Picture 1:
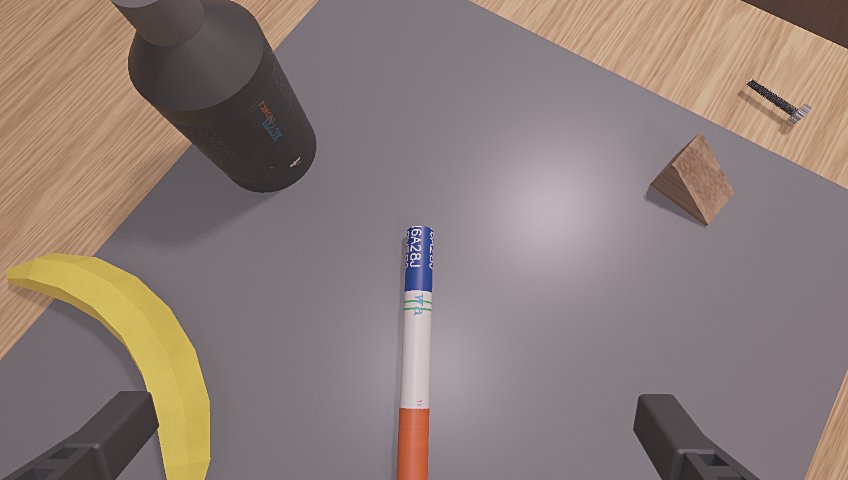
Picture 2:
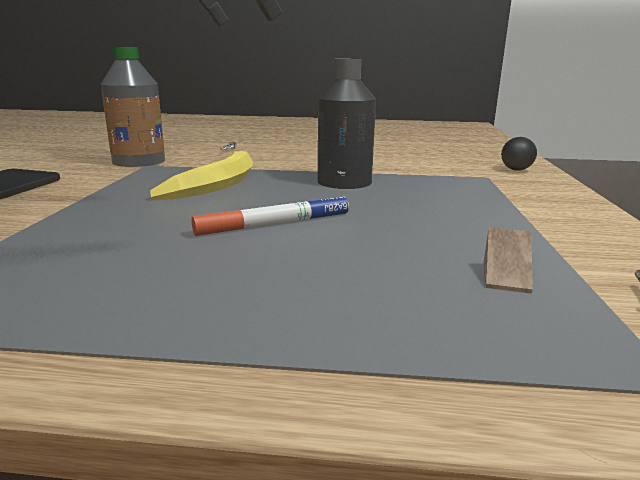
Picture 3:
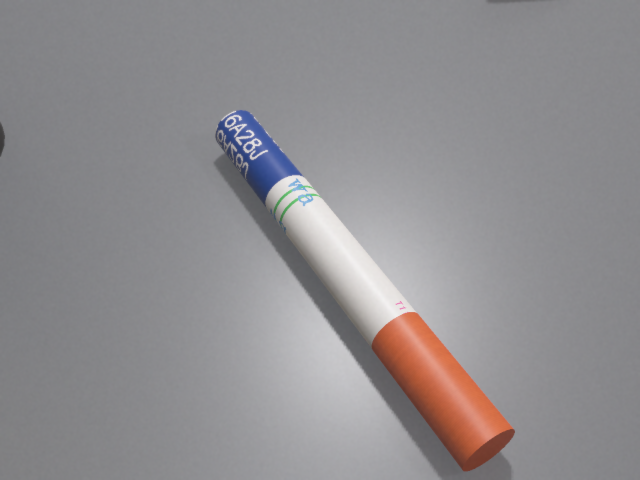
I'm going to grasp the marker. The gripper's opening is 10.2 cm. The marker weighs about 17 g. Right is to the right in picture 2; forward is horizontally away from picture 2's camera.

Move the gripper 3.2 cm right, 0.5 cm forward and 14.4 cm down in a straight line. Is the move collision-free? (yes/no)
yes
